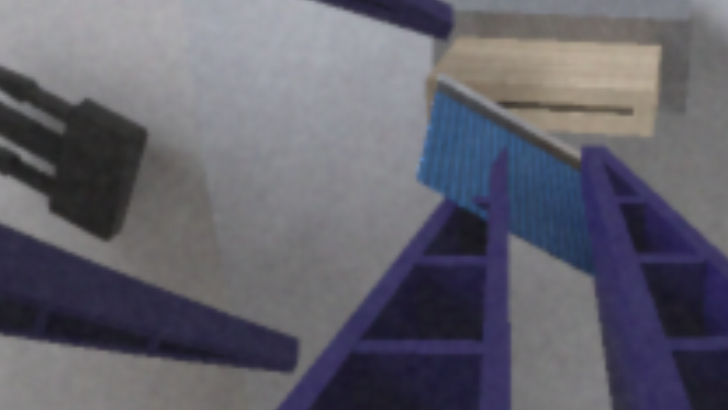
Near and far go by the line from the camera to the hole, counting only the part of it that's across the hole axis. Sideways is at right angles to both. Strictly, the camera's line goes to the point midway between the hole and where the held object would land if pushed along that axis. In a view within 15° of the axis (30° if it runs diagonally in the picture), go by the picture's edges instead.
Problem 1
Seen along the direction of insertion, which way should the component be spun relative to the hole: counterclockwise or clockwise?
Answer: It should be spun counterclockwise.
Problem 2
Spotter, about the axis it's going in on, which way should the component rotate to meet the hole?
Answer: Counterclockwise
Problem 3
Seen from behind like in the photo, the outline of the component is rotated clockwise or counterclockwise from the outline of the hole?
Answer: clockwise
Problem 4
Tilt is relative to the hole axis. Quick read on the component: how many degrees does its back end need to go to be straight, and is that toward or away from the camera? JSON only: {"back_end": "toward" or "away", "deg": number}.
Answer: {"back_end": "away", "deg": 7.3}
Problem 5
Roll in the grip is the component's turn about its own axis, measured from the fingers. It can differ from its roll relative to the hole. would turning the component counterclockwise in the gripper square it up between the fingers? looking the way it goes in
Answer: yes
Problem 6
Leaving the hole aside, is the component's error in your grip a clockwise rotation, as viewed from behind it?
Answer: Yes
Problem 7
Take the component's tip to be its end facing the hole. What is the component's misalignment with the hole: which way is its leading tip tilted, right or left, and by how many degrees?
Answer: Left, 8.0 degrees
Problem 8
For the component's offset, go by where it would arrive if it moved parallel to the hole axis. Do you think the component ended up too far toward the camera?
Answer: Yes
